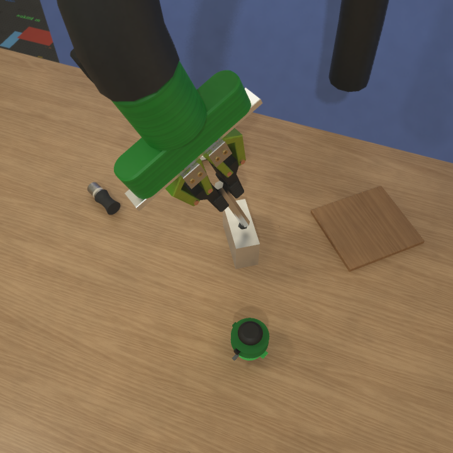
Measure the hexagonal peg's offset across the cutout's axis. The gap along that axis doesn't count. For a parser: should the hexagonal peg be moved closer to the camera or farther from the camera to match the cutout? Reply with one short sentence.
It should be moved farther from the camera.
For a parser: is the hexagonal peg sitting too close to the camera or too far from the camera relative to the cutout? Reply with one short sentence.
It is too close to the camera.
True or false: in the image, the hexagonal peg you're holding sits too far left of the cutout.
False
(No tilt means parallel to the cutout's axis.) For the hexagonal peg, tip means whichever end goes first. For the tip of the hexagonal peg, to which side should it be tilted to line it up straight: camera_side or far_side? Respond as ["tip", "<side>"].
["tip", "camera_side"]
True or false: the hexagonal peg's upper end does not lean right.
true
